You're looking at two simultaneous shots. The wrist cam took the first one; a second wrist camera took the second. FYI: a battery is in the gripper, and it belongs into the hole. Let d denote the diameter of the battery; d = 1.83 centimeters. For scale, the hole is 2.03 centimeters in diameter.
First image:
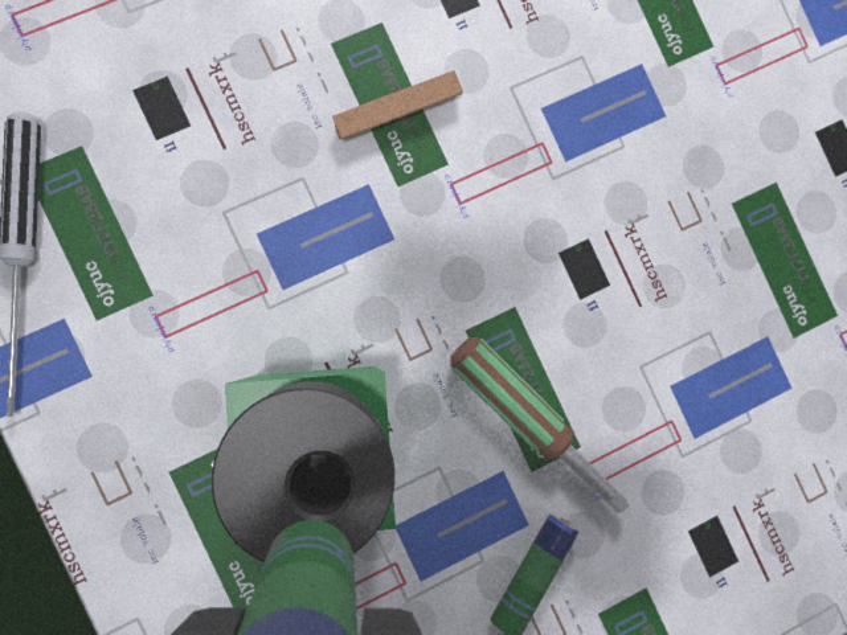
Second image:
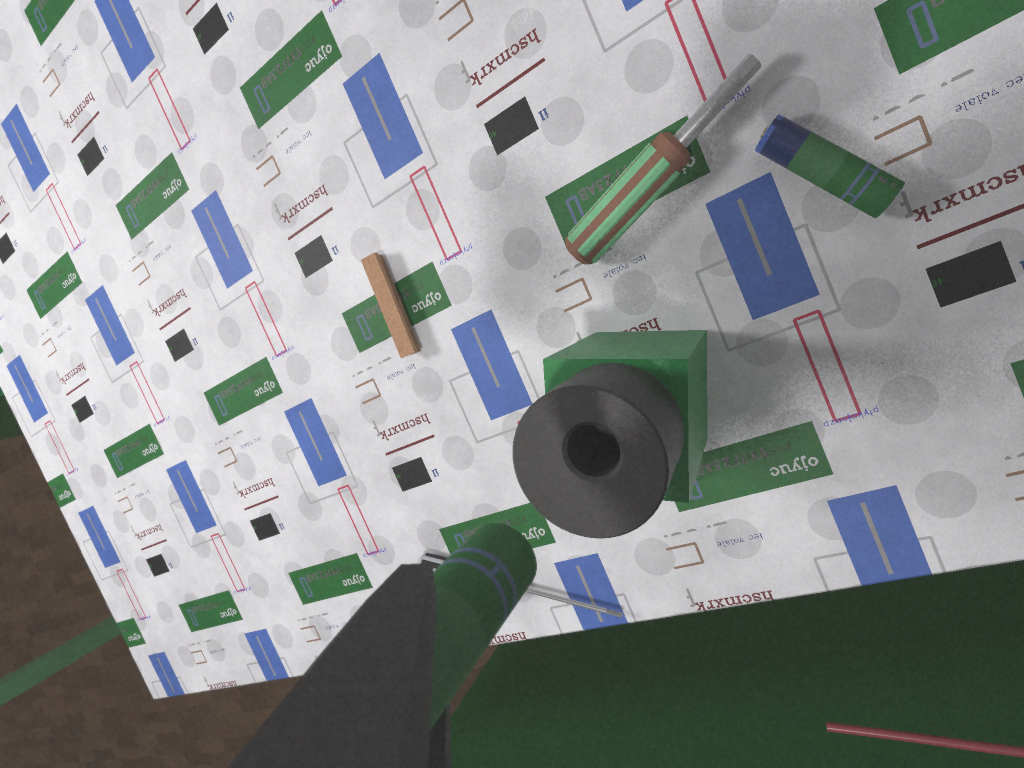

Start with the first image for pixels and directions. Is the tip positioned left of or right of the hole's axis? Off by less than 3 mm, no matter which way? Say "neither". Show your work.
Tip at (310, 563), hole at (320, 485)
Gap along the axis ≈ 79.3 mm
Pushed straight in, it lands at (322, 485)
Its miss has a component of 2.3 px right
Scale that way ≈ 3.04 px/mm
Offset = 2.3 / 3.04 = 0.8 mm
So: neither
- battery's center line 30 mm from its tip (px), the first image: (301, 622)
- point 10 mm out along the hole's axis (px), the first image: (318, 492)
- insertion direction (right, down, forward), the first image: [-0.11, 0.04, 0.99]
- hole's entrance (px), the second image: (592, 452)
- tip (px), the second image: (502, 557)
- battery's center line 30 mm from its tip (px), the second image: (437, 634)
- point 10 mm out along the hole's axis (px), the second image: (584, 461)
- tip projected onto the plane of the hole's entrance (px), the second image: (591, 450)
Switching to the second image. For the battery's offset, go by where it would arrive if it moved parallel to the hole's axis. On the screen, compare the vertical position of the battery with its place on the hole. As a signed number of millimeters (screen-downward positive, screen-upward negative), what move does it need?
+0.8 mm
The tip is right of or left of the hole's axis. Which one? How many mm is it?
0.0 mm
